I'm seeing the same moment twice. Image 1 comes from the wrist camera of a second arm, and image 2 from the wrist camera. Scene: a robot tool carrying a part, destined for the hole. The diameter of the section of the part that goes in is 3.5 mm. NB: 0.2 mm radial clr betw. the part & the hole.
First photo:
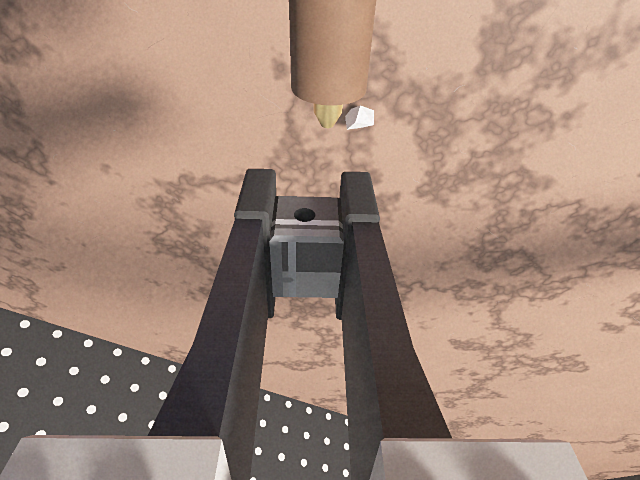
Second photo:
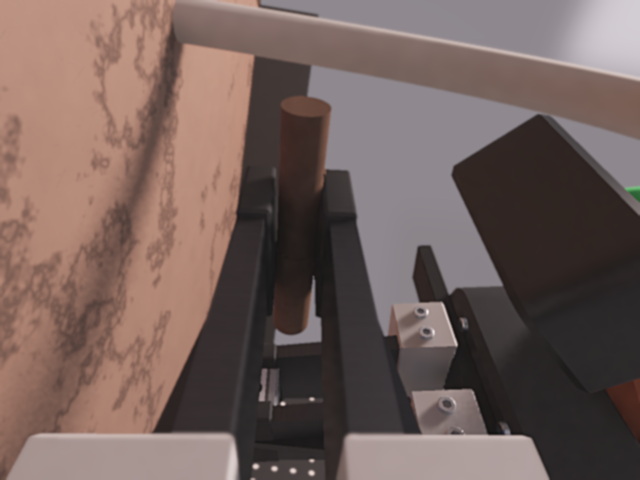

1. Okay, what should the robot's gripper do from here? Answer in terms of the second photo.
Move the part 9.7 mm to the left and 1.9 mm nearer to the camera. Then slide it straight in.
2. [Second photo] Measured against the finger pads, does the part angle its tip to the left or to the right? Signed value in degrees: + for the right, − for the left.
-1.6
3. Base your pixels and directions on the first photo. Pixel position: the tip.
(327, 125)
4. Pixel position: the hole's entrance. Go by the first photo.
(304, 214)
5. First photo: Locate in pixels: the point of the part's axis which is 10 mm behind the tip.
(330, 41)
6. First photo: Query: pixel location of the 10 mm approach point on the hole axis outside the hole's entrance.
(305, 168)
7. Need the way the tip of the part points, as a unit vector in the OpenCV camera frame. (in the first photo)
[-0.02, 0.70, 0.71]
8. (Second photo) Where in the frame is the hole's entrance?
(255, 387)
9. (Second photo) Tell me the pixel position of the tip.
(290, 332)
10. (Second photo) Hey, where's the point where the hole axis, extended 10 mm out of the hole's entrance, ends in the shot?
(254, 368)
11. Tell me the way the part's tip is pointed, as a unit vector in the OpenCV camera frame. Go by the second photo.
[-0.09, 0.76, 0.65]
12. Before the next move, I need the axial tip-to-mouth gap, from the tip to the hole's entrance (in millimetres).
22.9
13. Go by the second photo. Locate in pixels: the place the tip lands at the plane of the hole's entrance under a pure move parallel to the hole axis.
(288, 379)
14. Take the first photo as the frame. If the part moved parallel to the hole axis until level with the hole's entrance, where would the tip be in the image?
(319, 252)
